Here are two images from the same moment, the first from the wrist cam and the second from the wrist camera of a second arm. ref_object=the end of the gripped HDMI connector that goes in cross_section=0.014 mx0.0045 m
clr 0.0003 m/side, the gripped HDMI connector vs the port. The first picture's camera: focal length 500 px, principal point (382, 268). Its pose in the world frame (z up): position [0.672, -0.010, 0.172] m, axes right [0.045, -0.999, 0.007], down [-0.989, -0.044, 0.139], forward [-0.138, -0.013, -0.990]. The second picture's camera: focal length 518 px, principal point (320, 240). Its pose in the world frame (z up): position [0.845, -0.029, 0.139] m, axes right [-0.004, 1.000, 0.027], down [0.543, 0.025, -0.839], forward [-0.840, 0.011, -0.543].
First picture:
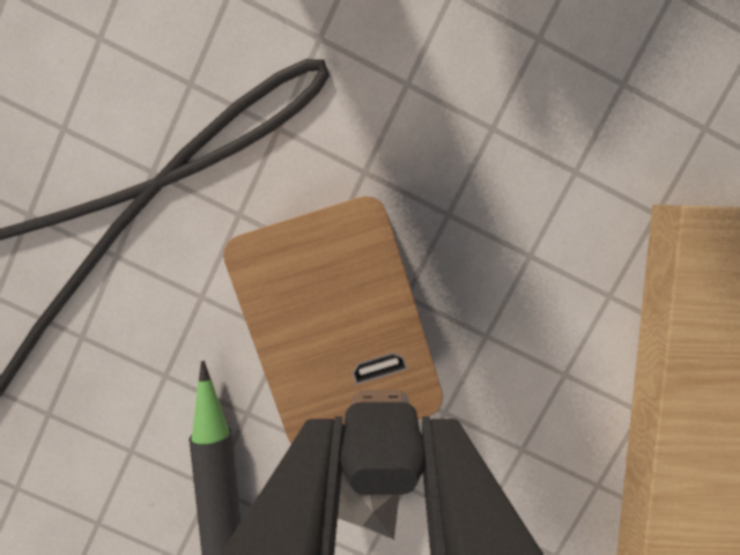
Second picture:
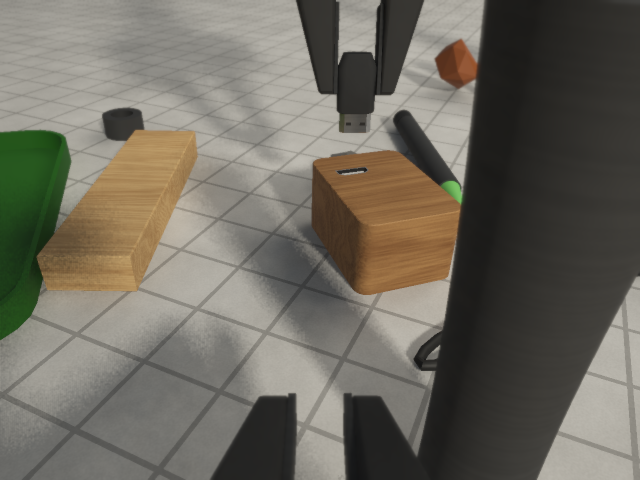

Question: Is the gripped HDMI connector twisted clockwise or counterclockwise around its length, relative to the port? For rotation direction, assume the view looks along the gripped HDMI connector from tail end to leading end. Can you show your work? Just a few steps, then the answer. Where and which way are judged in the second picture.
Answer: Across its leading end, its midline runs from (338, 131) to (369, 131)
Matched to the port, that would run from (339, 133) to (368, 130)
So it's rolled about 17° clockwise
Answer: clockwise

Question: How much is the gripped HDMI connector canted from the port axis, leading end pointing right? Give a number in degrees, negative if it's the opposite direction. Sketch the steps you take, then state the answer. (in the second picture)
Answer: Leading end at (354, 131)
30 mm back along its center line: (357, 62)
If it were straight, that would be at (358, 63)
The difference has a component of 1.9 px left
At about 2.39 px/mm, that's 1.9 / 2.39 = 0.8 mm
Its tail end leans asin(0.8 / 30) = 2° that way, so its leading end points right
Answer: 2

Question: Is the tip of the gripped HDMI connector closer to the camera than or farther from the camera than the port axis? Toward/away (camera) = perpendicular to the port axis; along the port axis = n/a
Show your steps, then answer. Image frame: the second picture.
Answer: The second picture: leading end at (354, 131), port at (352, 171)
The first picture: leading end at (380, 397), port at (378, 367)
Let g be the gap along the axis, d the offset away from the second picture's camera, and s the offset to the right in the second picture
s ≈ -0.5 mm
In the second picture it looks 17.7 mm out along the axis: 0.9 g + 0.43 d = 17.7
In the first picture it looks 7.4 mm out along the axis: 0.33 g + 0.94 d - 0.11 s = 7.4
Solving: g = 19.1 mm, d = 1.1 mm
Answer: farther

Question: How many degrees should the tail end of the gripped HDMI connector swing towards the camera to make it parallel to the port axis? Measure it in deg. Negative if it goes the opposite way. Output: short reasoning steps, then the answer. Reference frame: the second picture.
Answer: If it were straight, the gripped HDMI connector would be seen about 69° from end-on
It's seen about 72° from end-on
Its tail end leans 72 - 69 = 3° farther from the camera, so its leading end points closer to the camera
Answer: 3
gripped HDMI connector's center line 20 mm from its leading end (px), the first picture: (382, 441)
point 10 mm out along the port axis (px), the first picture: (378, 380)
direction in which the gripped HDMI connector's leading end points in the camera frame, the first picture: [-0.03, -0.20, 0.98]
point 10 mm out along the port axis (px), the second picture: (354, 151)
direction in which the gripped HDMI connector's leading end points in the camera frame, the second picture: [-0.01, 0.87, 0.49]
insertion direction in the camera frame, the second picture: [-0.03, 0.84, 0.54]
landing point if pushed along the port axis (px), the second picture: (351, 170)
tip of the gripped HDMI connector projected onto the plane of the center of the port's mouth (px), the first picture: (379, 371)

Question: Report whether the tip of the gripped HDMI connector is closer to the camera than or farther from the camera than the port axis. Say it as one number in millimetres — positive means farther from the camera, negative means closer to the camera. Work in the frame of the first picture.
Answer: 1.2

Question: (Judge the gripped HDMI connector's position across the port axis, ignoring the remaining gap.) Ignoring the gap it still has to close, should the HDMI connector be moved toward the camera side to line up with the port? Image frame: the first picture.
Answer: Yes

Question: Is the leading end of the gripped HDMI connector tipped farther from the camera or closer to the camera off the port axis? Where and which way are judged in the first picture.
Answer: closer

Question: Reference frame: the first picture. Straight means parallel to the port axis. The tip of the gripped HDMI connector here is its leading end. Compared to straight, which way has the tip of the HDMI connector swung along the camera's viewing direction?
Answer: Toward the camera
